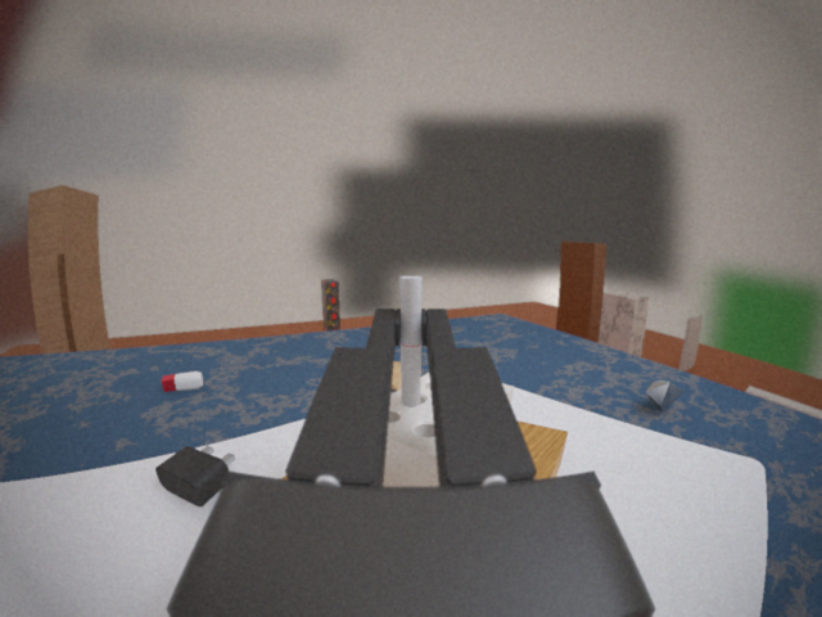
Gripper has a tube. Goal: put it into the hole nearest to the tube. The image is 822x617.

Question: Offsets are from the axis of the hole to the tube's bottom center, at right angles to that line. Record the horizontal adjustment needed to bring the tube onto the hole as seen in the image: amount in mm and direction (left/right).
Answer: 1.4 mm right
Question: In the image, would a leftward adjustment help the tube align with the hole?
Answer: No
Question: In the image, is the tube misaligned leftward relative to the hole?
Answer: Yes
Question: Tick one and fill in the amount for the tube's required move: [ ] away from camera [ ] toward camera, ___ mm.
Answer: Away from camera, 6.2 mm
